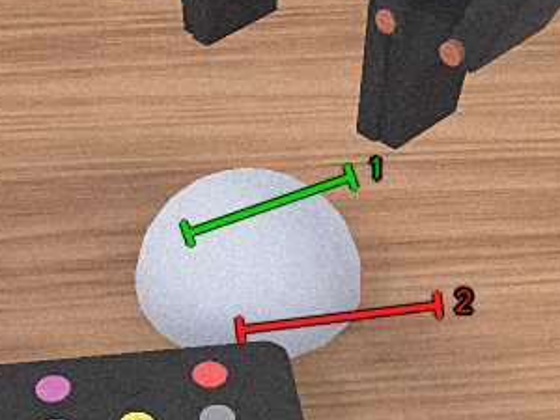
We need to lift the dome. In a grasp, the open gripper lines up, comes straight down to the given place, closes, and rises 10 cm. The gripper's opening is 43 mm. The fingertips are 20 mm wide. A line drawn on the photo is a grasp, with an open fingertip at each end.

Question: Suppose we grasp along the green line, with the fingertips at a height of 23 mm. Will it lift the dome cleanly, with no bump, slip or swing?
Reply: No
